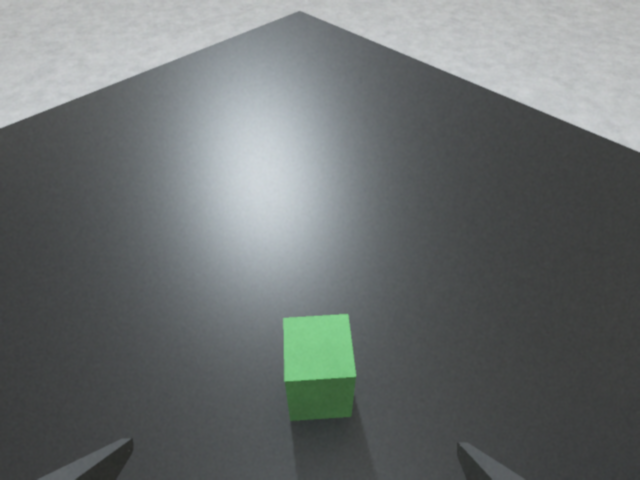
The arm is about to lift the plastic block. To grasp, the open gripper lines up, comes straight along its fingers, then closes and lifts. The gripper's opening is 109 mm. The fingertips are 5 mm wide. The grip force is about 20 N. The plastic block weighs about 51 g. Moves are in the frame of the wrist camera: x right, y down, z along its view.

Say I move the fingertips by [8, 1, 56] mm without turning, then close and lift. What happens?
The fingers miss it, and close on air.

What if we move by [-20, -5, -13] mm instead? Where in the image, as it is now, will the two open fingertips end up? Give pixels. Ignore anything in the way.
[50, 446] and [403, 451]

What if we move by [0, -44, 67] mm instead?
[189, 292] and [415, 294]

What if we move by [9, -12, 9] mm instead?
[168, 398] and [474, 401]

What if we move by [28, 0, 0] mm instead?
[215, 444] and [539, 448]

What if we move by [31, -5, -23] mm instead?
[207, 461] and [588, 465]
